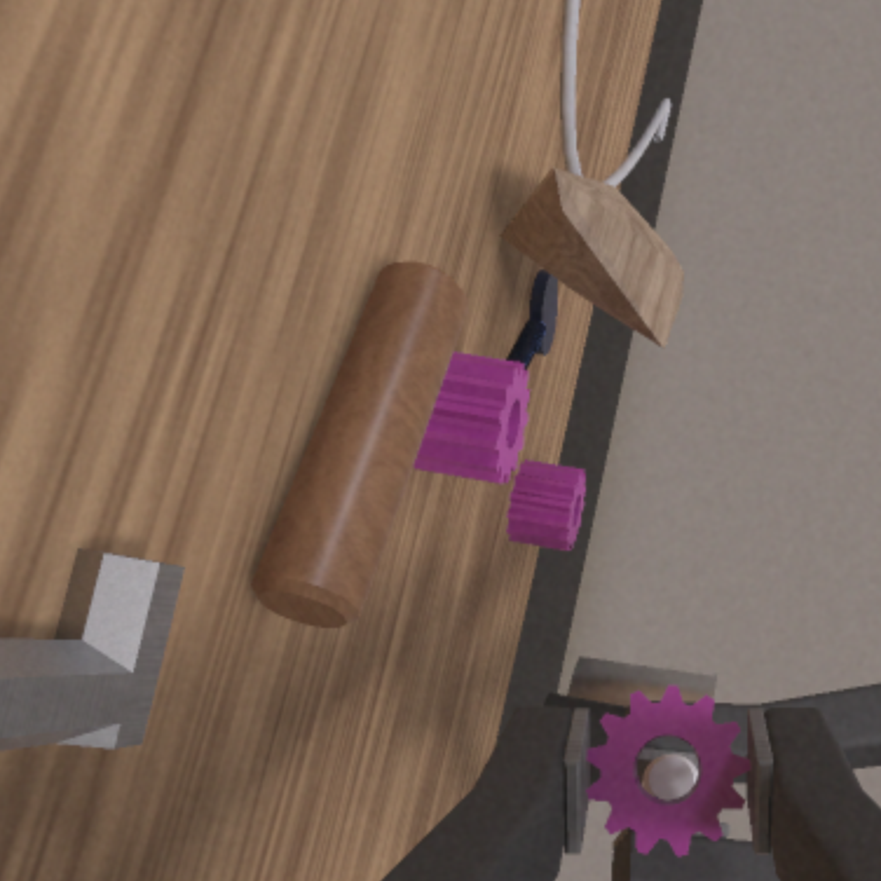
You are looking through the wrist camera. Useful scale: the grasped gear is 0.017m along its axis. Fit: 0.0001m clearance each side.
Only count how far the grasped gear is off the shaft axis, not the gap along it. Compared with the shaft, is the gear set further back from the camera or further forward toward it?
Further forward
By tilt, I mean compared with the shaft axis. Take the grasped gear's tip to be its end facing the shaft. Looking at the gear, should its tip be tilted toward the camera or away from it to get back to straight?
toward
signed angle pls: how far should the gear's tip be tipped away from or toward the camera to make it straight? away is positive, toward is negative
-22°
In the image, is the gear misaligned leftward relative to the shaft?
Yes
